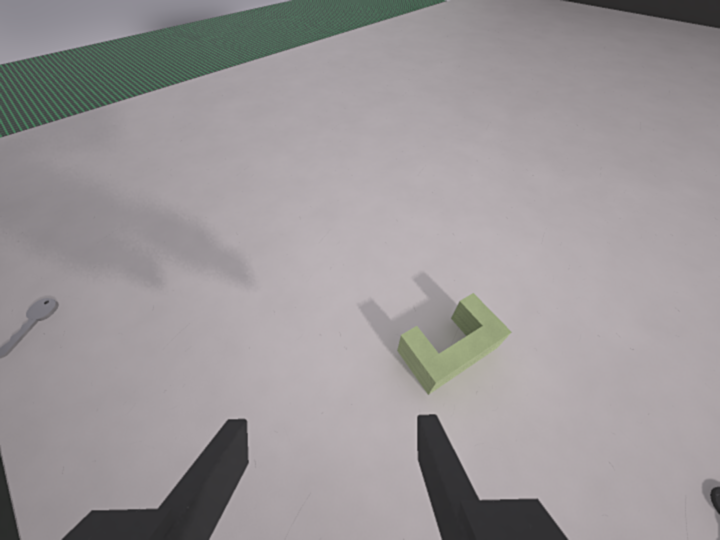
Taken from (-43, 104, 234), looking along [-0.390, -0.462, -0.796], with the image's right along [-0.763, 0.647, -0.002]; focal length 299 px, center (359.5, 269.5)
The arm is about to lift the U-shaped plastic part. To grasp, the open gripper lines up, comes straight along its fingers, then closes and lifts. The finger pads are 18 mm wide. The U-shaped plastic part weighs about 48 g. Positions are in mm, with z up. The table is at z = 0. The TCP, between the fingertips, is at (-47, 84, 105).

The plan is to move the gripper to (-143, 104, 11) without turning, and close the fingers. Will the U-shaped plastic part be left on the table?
Yes

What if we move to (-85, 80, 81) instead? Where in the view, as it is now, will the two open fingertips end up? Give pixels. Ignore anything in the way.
(329, 383) and (455, 381)

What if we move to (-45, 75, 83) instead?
(251, 433) and (392, 430)
